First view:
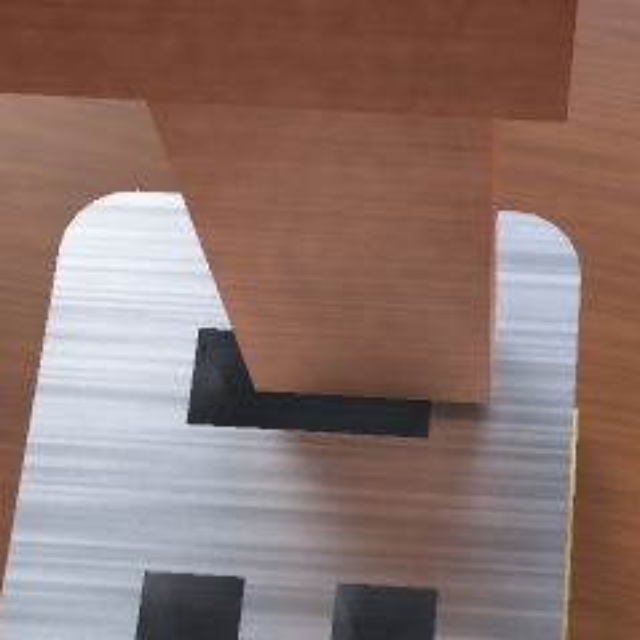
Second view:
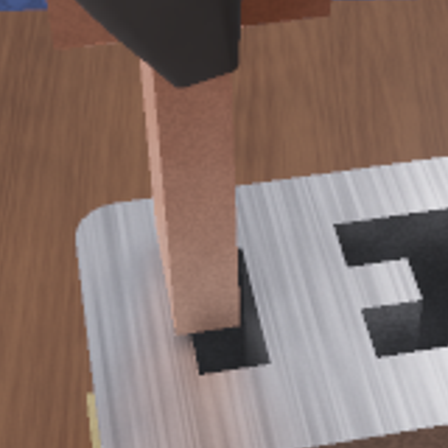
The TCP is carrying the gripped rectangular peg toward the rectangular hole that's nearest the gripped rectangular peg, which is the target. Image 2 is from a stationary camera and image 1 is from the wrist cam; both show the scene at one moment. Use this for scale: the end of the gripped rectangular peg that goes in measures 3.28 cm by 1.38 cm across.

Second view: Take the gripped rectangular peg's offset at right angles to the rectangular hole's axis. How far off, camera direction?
8.5 mm too far from the camera.
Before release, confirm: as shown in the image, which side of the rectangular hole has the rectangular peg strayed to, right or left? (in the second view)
Left
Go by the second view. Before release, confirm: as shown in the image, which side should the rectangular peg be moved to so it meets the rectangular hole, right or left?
Right
